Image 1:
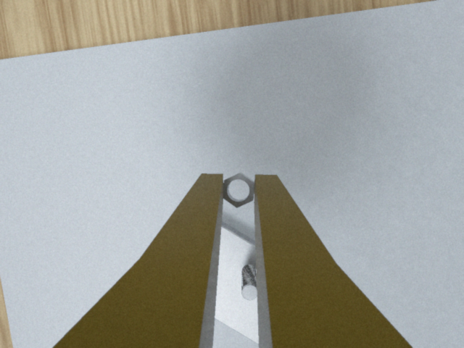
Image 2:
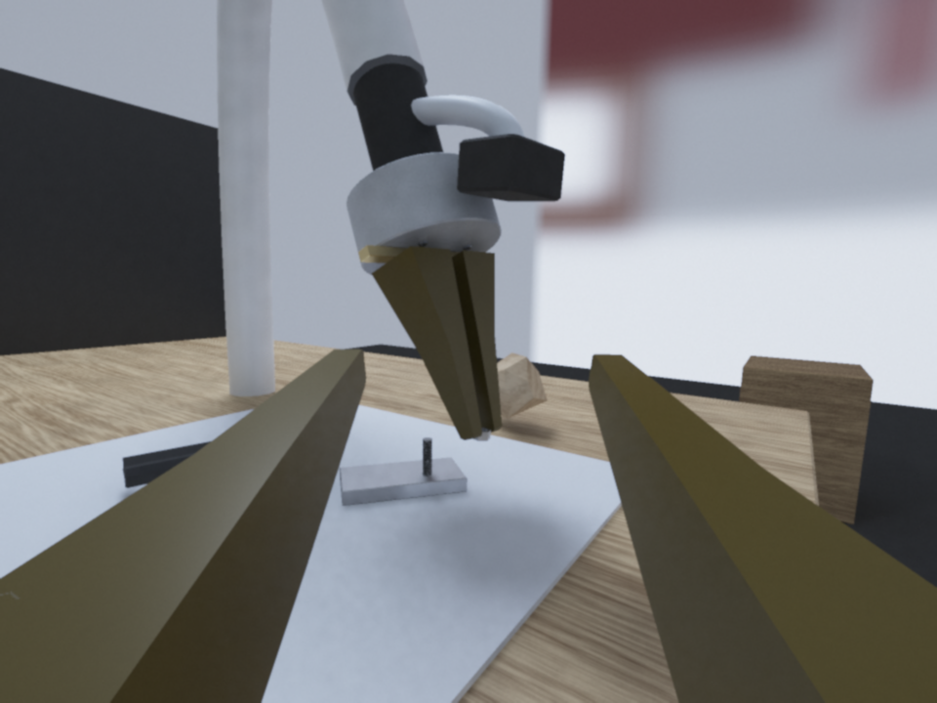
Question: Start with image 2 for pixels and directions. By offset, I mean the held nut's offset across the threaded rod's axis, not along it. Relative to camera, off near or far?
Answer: Near

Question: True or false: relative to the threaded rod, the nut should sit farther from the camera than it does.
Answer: True

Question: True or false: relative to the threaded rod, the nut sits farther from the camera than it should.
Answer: False

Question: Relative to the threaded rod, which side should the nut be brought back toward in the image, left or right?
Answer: Left

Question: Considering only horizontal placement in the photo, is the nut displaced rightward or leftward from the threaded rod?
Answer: It's displaced rightward.
